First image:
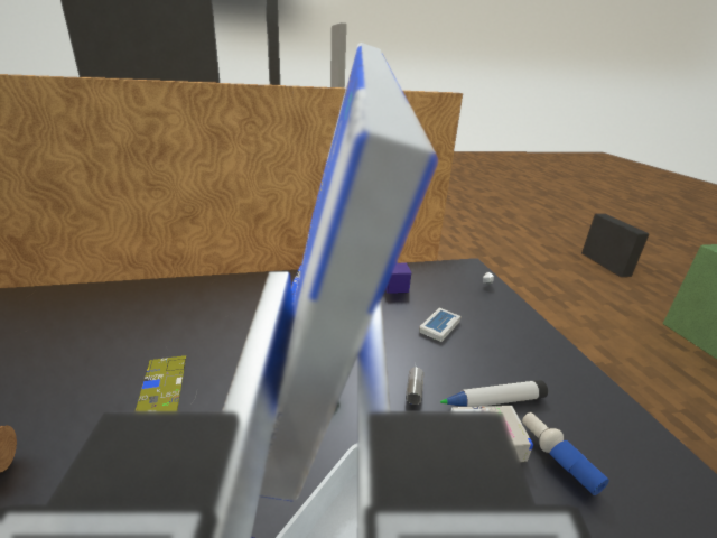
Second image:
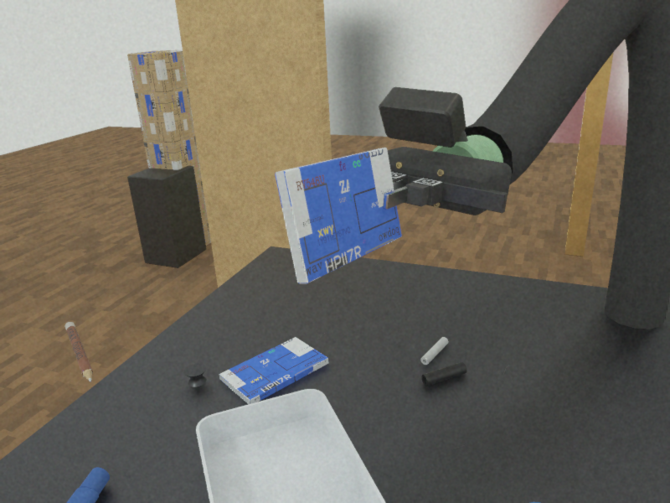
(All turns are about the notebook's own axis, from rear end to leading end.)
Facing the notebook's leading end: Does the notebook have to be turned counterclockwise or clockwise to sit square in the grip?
Clockwise
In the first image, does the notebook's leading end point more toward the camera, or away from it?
Away
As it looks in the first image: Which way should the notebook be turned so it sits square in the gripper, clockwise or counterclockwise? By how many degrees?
Counterclockwise, 17°
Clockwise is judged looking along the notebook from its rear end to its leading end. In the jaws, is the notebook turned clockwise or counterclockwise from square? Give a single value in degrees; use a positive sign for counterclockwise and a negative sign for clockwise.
-17
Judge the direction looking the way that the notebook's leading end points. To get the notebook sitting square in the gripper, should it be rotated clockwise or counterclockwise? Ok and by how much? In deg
Counterclockwise, 17°
